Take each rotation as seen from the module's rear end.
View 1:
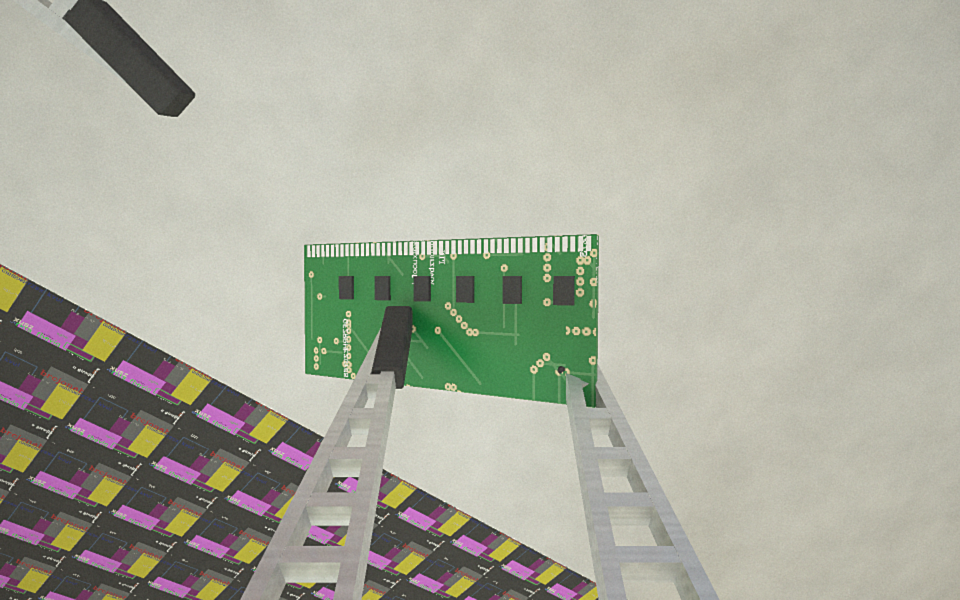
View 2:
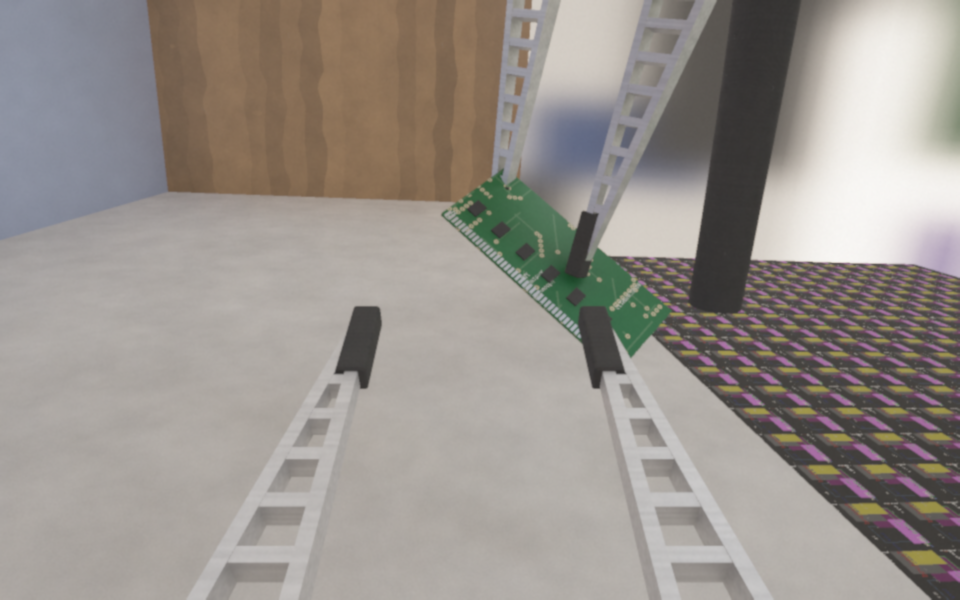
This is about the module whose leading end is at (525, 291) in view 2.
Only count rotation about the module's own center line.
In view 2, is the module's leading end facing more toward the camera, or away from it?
Toward
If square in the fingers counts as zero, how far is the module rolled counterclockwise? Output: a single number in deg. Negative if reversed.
29
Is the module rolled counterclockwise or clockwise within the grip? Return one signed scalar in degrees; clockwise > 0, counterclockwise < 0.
-29
